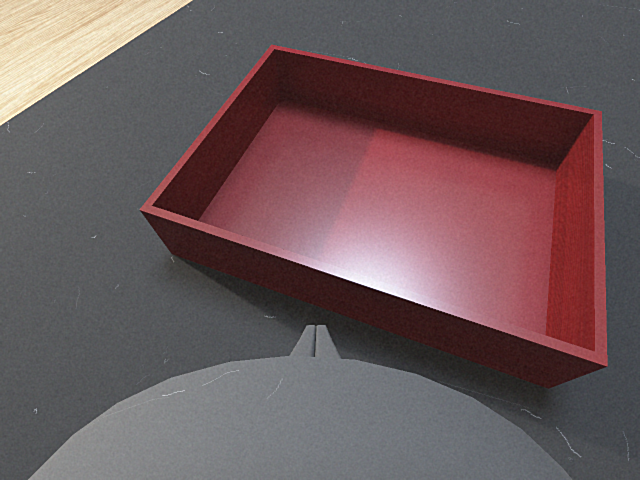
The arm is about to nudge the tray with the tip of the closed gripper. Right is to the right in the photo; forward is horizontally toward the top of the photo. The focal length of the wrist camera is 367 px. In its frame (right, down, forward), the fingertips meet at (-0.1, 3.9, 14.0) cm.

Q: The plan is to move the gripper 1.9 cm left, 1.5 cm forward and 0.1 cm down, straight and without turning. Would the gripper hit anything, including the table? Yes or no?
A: No

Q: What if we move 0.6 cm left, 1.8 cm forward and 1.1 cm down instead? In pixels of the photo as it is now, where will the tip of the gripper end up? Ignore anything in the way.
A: (304, 308)

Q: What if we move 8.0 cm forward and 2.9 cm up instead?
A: (315, 138)

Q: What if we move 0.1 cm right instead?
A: (318, 343)

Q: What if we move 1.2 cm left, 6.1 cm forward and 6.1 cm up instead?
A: (276, 105)
